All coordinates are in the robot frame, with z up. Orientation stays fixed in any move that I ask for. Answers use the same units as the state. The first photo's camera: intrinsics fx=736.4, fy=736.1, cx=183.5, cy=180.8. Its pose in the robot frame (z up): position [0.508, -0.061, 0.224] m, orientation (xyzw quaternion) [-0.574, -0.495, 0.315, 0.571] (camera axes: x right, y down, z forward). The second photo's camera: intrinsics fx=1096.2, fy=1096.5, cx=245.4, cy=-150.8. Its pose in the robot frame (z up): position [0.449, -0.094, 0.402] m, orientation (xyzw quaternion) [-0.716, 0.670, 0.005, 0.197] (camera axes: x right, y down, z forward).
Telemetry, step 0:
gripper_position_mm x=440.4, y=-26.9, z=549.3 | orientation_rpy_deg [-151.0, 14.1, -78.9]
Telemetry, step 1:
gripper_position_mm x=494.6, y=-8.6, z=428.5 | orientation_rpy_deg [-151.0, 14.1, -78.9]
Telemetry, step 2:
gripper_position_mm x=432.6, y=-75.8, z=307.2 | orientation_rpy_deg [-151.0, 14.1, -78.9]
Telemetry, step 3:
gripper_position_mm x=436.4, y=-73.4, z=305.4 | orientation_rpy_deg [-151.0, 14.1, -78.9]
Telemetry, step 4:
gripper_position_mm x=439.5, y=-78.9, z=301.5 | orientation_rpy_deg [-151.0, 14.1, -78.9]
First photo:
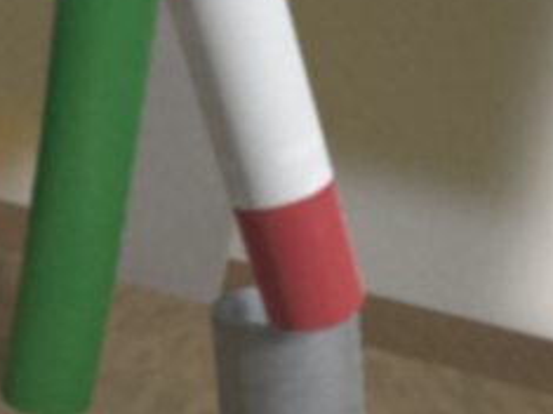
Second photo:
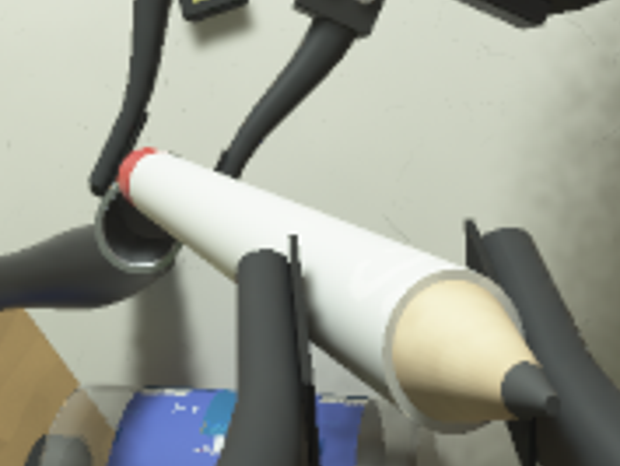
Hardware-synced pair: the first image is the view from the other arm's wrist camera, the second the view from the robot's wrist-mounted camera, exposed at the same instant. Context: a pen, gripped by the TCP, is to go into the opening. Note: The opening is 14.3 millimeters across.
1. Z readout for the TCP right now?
301.5 mm
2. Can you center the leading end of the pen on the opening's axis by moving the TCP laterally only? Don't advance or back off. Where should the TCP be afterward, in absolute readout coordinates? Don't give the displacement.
x=430.6, y=-78.6, z=300.6
